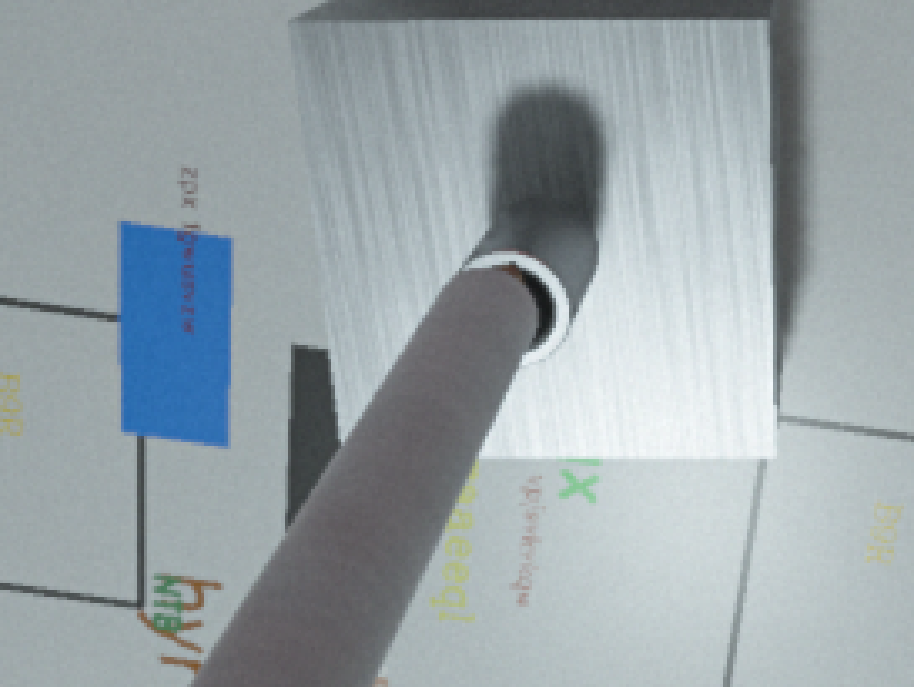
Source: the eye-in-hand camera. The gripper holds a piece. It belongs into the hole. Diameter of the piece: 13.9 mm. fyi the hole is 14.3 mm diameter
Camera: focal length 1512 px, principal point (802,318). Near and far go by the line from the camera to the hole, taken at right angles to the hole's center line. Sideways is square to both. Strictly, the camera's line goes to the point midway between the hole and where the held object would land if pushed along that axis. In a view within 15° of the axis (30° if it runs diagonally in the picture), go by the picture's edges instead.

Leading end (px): (513,265)
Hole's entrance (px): (508,310)
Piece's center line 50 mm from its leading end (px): (426,426)
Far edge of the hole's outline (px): (488,343)
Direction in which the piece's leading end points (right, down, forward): [0.03, -0.40, 0.91]
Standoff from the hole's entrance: 0.0254 m
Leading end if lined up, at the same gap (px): (474,369)
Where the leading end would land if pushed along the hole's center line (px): (545,215)
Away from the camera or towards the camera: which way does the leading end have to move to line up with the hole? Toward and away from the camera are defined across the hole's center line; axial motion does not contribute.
Away
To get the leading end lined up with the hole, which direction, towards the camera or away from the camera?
Away
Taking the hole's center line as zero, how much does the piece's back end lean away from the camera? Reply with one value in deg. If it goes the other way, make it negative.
2.8
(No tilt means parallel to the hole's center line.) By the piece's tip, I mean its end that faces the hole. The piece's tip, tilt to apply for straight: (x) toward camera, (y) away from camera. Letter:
y
